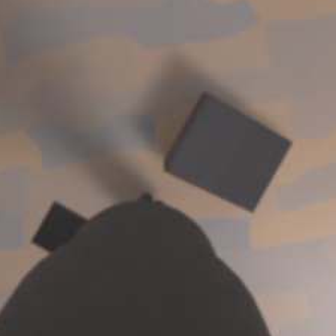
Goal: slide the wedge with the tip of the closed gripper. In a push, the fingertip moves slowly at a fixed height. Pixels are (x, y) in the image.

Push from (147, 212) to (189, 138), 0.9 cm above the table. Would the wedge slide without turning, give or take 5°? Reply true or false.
false

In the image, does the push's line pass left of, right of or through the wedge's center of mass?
Left of it
